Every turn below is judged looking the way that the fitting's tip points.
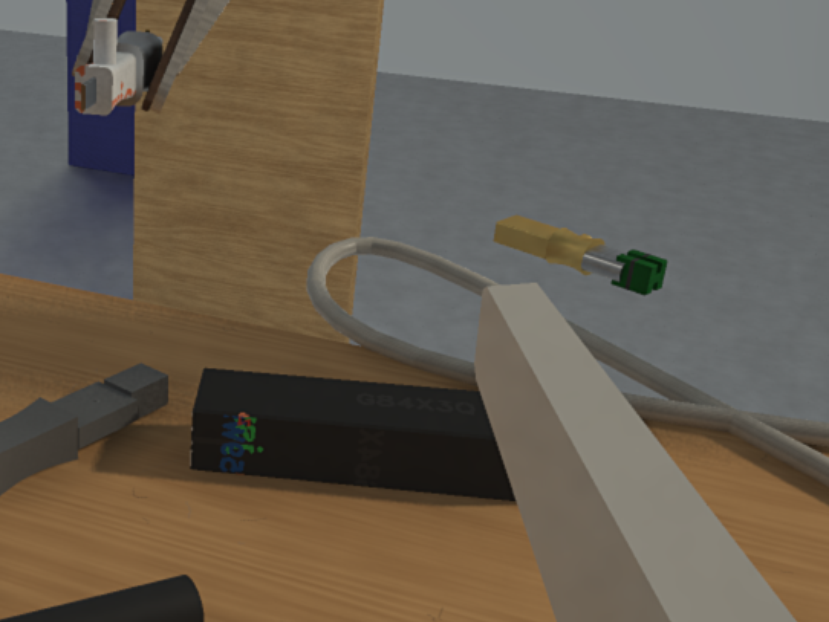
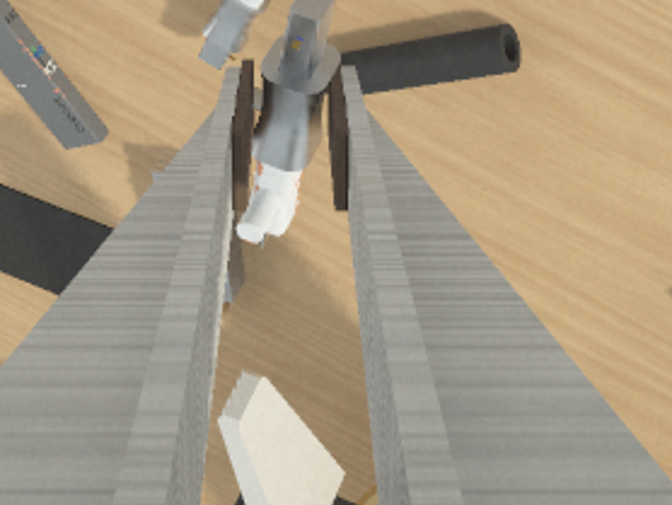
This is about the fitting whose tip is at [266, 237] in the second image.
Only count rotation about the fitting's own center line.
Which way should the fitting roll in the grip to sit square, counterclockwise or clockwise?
Counterclockwise

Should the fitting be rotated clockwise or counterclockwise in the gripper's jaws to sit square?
Counterclockwise
